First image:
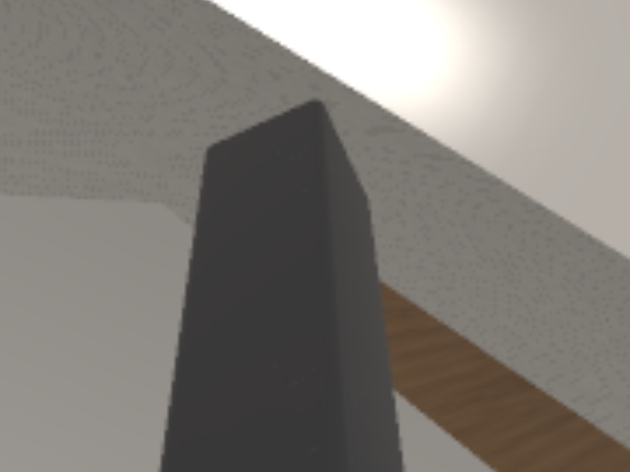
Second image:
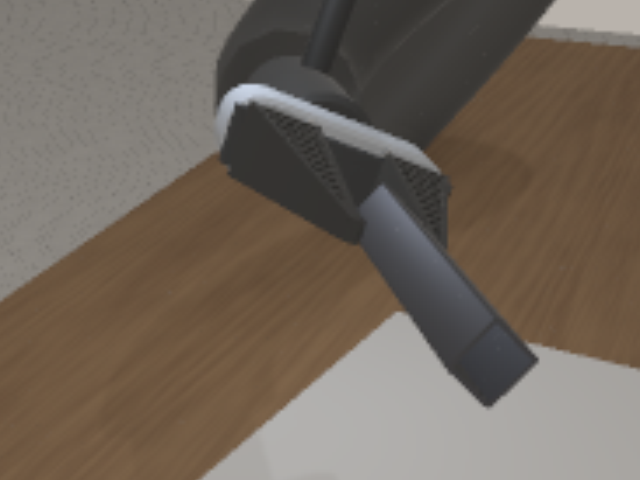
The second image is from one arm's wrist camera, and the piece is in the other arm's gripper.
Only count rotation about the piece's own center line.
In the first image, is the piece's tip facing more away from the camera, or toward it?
away

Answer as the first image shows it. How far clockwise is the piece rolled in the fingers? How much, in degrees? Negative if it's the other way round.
-24.7

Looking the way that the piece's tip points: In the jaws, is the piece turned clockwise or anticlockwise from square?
anticlockwise

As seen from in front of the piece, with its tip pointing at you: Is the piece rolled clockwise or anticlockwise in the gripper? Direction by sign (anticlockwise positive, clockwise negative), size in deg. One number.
-24.7

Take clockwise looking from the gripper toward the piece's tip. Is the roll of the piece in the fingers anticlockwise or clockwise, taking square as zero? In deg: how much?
anticlockwise, 24.7°
